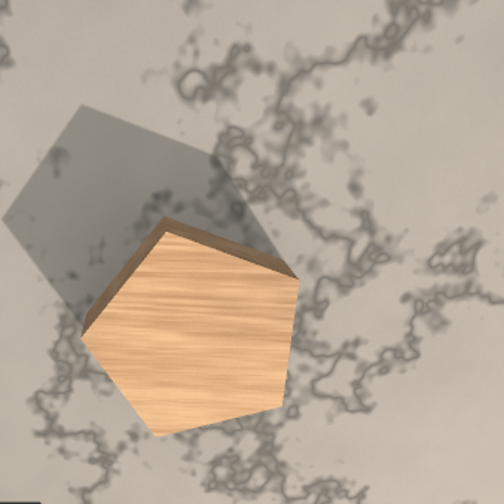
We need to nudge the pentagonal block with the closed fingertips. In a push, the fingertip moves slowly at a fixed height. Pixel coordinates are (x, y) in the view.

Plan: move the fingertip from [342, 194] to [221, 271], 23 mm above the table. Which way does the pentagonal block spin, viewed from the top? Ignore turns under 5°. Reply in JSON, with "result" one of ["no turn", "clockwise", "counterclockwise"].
{"result": "counterclockwise"}

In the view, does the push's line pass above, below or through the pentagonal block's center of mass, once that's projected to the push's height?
Above it

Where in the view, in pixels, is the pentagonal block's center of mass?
[193, 329]

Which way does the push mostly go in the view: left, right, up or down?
left
